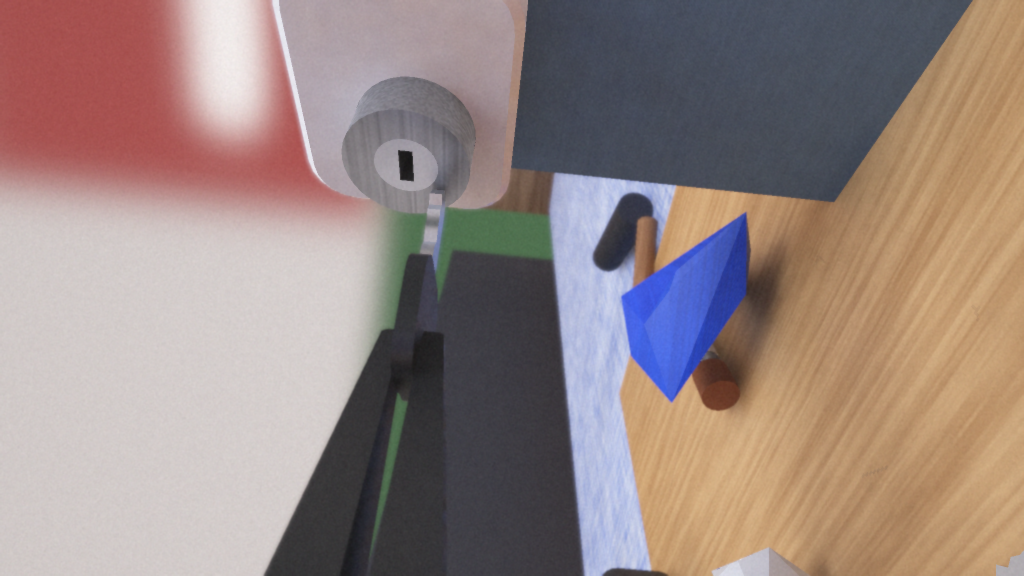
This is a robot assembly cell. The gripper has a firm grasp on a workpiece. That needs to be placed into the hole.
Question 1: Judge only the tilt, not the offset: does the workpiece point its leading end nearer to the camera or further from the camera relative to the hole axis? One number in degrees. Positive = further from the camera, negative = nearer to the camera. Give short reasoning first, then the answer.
Leading end at (439, 193)
30 mm back along its center line: (419, 315)
If it were straight, that would be at (416, 298)
The difference has a component of 19.3 px further from the camera
At about 3.15 px/mm, that's 19.3 / 3.15 = 6.1 mm
Its tail end leans asin(6.1 / 30) = 12° that way, so its leading end points nearer to the camera
=> -12
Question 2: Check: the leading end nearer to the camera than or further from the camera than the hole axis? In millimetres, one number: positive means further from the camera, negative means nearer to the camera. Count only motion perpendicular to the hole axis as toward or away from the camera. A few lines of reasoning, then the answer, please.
Leading end at (439, 193), hole at (406, 166)
Gap along the axis ≈ 0.4 mm
Pushed straight in, it lands at (439, 191)
Its miss has a component of 16.2 px further from the camera
Scale that way ≈ 3.53 px/mm
Offset = 16.2 / 3.53 = 4.6 mm
=> 4.6
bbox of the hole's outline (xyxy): [397, 149, 414, 181]
